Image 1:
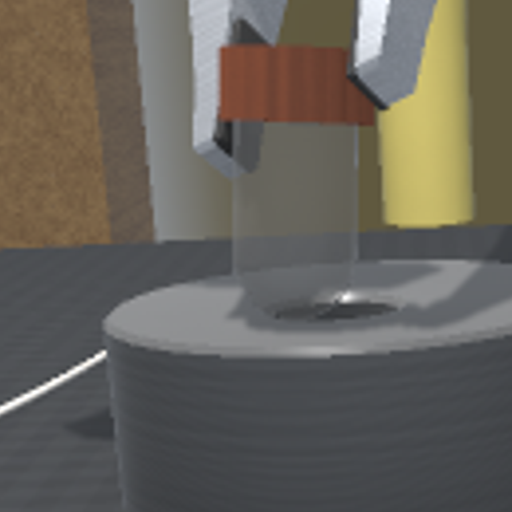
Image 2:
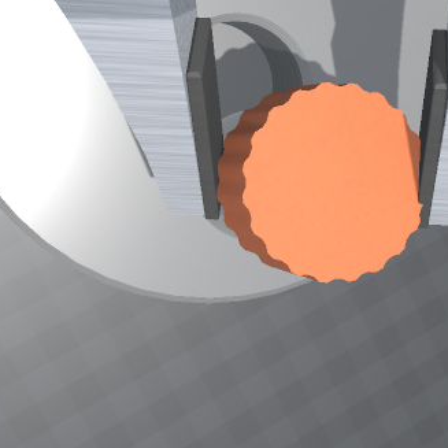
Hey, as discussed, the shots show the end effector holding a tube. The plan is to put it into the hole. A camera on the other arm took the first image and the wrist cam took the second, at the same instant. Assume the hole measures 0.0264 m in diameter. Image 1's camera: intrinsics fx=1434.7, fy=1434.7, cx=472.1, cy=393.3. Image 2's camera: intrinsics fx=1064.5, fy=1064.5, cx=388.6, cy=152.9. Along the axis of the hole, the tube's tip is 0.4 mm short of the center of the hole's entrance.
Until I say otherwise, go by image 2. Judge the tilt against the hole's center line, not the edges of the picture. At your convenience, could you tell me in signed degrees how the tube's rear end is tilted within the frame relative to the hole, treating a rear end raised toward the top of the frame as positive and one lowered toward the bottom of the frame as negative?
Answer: +6°

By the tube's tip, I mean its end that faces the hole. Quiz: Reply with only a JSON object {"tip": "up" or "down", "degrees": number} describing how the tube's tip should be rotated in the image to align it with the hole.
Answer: {"tip": "up", "degrees": 6}

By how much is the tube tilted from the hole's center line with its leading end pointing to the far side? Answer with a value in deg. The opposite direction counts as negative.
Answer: -1
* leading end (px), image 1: x=293, y=319
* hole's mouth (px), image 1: x=334, y=306
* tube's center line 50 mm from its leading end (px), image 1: x=297, y=56
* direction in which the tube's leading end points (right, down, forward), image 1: [-0.04, 0.98, 0.17]
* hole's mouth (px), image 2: x=238, y=91
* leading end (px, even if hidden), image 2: x=236, y=173
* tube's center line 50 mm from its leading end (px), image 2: x=335, y=182
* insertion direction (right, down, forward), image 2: [-0.38, -0.11, 0.92]
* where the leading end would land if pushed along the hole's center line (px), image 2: x=235, y=173
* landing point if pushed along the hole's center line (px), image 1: x=294, y=321
